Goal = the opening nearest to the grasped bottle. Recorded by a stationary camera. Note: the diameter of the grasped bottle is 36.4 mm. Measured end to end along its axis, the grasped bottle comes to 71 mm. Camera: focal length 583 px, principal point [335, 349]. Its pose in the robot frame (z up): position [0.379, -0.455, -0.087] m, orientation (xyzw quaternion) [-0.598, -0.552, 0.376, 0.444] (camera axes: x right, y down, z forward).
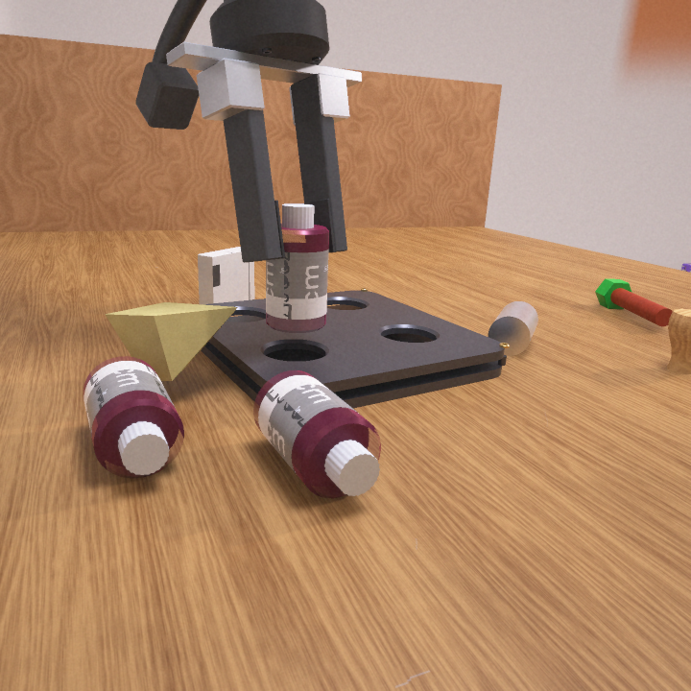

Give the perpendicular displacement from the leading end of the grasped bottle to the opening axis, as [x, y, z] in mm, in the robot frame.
[-0.3, -0.3, 0.0]
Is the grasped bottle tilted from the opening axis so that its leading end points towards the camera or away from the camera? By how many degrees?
0 degrees
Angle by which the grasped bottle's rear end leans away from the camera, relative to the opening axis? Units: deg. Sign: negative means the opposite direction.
0
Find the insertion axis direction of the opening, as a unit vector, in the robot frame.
[0.00, 0.00, -1.00]
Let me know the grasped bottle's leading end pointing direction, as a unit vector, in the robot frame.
[0.00, 0.00, -1.00]
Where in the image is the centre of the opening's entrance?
[295, 349]
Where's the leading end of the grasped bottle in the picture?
[296, 325]
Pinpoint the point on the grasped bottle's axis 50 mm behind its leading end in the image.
[297, 242]
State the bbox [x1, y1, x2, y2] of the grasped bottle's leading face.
[269, 317, 322, 333]
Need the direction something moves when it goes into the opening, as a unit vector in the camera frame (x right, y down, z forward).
[-0.04, 0.95, 0.32]
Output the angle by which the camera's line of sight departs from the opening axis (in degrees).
71 degrees
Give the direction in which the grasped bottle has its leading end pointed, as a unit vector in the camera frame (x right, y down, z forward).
[-0.04, 0.94, 0.33]
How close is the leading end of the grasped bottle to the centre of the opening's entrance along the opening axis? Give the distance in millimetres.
15.8 mm
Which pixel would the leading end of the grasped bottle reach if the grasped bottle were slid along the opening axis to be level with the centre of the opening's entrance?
[295, 349]
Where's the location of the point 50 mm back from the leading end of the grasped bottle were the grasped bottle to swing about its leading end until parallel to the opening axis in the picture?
[297, 242]
